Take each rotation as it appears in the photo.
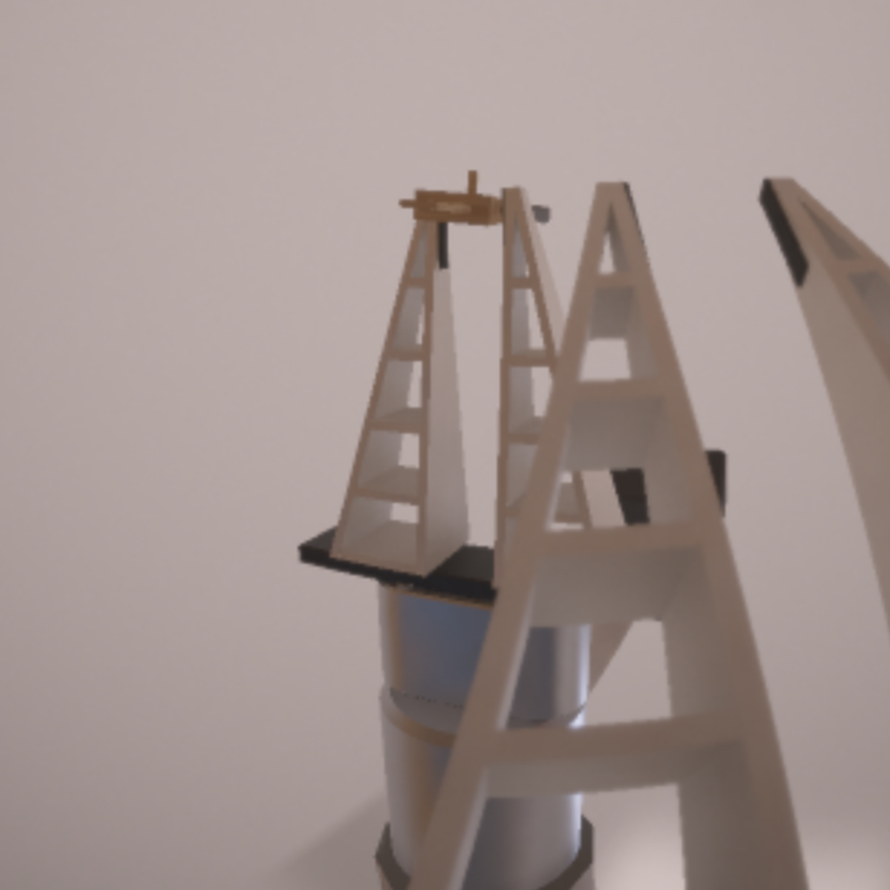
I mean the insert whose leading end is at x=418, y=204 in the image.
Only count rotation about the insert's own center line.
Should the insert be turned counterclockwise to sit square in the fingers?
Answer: Yes
